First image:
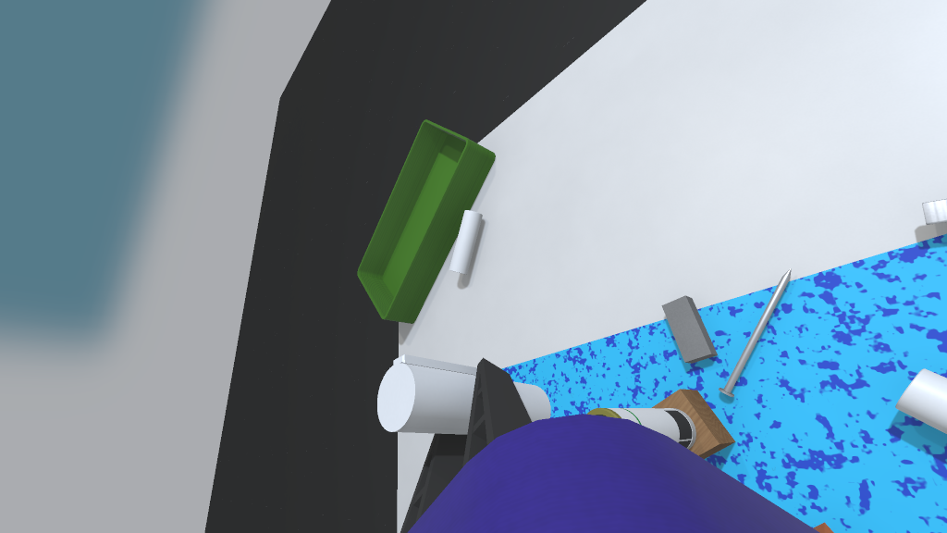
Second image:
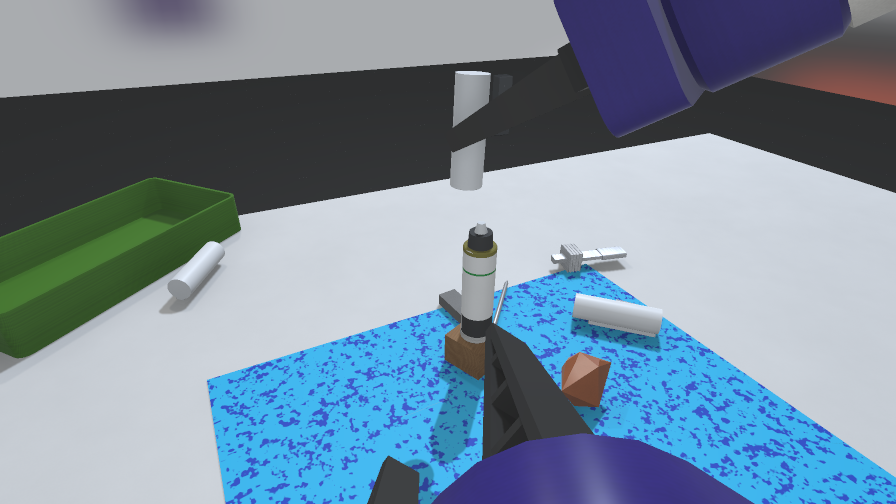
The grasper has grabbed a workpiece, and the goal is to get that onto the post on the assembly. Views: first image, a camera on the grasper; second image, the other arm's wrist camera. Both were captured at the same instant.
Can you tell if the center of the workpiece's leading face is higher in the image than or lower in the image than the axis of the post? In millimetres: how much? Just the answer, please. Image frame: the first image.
Higher, 9.0 mm
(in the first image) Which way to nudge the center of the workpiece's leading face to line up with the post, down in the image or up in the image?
Down
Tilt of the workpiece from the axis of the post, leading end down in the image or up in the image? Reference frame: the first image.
Down
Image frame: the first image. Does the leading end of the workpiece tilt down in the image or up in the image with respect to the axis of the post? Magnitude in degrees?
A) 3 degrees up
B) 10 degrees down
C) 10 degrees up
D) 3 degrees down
D
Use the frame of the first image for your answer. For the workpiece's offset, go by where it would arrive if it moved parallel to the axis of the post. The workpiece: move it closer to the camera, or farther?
Closer
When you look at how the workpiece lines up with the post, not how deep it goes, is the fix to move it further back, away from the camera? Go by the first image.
No
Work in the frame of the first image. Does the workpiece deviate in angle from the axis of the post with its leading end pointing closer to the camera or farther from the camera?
Farther
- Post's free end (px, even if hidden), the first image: [580, 435]
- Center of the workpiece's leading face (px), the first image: [531, 410]
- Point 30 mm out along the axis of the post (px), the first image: [524, 439]
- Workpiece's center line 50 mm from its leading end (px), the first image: [418, 398]
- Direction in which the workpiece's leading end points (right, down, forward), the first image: [0.71, 0.29, 0.64]
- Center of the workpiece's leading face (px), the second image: [466, 185]
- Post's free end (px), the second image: [481, 222]
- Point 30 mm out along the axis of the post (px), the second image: [484, 171]
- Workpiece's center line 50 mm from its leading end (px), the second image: [472, 89]
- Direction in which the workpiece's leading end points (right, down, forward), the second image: [-0.04, 0.90, 0.44]
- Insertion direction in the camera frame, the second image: [-0.01, 0.86, 0.50]
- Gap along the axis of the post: 19.3 mm
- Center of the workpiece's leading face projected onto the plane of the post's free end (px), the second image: [465, 217]
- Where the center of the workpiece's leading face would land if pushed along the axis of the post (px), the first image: [564, 410]
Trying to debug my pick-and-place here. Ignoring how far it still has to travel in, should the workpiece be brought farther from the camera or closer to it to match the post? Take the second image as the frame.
Closer
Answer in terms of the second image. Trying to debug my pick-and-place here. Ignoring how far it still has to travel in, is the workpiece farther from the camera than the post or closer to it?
Farther
